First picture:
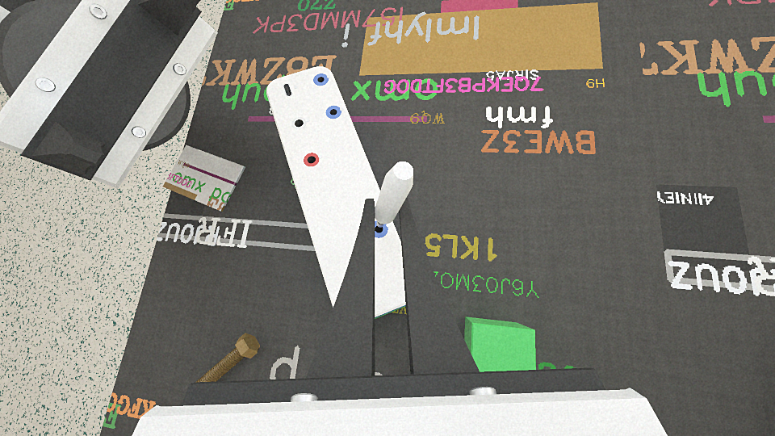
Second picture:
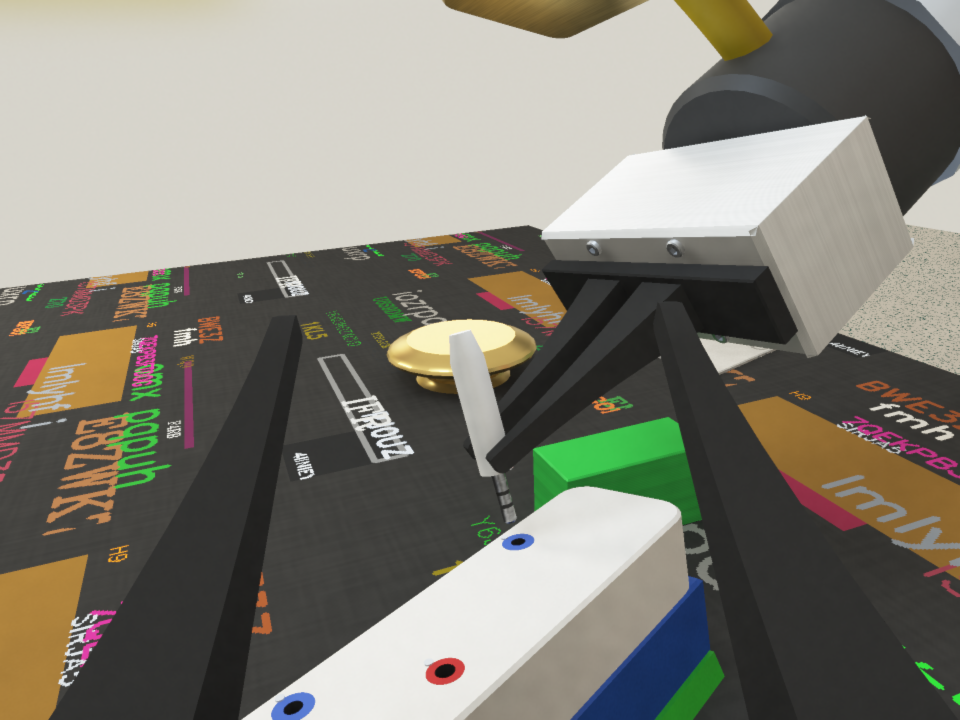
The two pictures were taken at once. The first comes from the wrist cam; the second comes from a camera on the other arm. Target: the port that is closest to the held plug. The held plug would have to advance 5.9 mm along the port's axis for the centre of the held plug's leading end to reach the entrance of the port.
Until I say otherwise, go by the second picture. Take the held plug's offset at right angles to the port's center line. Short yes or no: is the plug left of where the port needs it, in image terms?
Yes
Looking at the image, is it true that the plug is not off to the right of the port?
Yes
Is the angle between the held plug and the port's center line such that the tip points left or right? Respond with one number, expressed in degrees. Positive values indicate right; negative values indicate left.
5
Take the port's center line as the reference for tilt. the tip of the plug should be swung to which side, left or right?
left
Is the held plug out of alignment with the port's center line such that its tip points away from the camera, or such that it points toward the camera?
Toward
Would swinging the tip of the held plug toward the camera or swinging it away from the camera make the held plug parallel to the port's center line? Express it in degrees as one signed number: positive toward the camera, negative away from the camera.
-8
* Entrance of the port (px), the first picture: (378, 229)
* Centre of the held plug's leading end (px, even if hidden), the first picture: (380, 223)
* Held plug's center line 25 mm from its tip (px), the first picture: (388, 203)
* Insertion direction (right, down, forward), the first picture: [0.01, 0.30, 0.95]
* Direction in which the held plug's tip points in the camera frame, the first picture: [-0.16, 0.32, 0.94]
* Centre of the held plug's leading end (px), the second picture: (510, 521)
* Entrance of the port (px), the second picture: (518, 542)
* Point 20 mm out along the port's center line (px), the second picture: (505, 471)
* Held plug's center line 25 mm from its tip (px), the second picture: (486, 429)
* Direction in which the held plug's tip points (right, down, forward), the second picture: [0.26, 0.96, 0.10]
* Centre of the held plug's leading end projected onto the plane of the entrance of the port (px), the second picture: (514, 542)
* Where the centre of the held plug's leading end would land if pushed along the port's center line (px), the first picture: (380, 227)
